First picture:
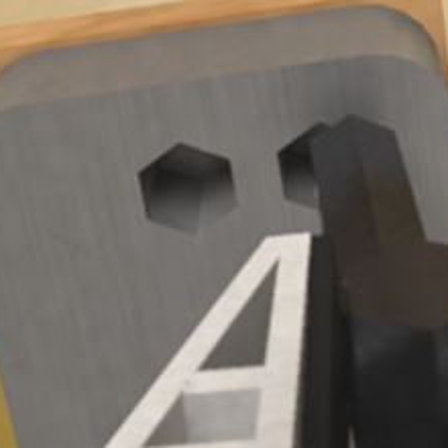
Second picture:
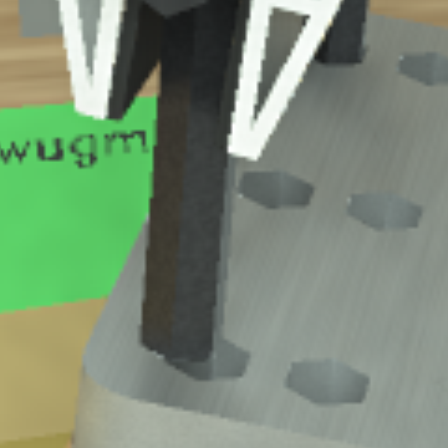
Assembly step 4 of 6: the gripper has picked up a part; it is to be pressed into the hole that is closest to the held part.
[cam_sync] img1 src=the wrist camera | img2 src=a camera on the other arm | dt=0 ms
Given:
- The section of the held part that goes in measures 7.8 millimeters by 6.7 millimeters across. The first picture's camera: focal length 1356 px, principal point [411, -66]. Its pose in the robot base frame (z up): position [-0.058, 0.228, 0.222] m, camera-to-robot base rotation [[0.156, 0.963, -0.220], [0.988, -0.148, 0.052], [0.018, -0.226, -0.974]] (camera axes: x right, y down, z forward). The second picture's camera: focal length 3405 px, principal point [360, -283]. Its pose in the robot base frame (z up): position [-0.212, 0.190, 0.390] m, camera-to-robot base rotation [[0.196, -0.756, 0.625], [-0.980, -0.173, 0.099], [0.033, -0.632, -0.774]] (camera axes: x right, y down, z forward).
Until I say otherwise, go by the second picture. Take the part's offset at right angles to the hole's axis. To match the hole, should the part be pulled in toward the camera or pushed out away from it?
Pushed out
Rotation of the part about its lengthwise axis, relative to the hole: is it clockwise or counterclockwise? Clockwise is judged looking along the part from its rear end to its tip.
clockwise
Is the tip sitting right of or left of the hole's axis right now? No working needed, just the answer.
left
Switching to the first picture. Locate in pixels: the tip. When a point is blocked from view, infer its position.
[353, 155]
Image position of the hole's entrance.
[326, 169]
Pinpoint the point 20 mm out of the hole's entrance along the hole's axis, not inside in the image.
[335, 308]
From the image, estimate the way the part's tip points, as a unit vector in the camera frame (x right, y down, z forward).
[-0.14, -0.29, 0.95]
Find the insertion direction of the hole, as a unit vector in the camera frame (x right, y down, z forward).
[-0.09, -0.30, 0.95]
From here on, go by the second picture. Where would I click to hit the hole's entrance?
[207, 357]
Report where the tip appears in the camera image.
[180, 344]
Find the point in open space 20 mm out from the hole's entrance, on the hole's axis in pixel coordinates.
[234, 164]
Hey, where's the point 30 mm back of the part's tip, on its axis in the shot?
[203, 46]
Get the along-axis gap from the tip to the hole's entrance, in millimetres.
1.9 mm
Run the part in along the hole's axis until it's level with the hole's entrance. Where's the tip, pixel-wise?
[178, 362]
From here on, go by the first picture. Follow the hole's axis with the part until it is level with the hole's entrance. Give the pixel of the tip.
[352, 145]
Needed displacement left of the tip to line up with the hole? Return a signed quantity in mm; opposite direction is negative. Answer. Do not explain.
2.3
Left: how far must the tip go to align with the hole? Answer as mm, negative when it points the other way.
2.3
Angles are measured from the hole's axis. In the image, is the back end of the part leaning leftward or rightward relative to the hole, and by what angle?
Rightward, 3°
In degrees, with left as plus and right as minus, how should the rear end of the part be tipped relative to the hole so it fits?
+3°
